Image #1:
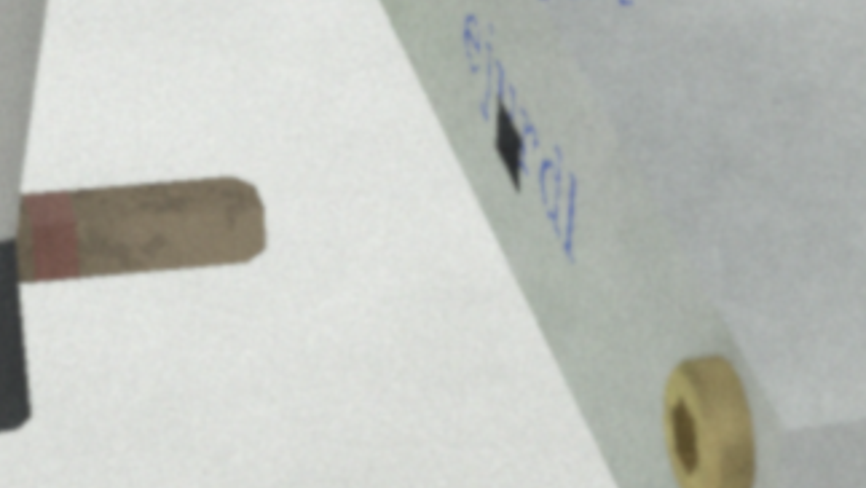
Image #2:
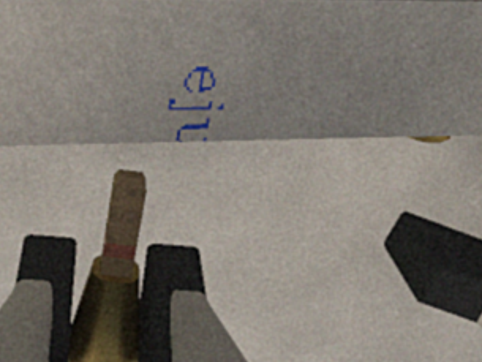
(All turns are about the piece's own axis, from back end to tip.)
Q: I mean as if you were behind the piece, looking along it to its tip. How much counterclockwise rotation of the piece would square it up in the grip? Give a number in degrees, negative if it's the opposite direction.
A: 0
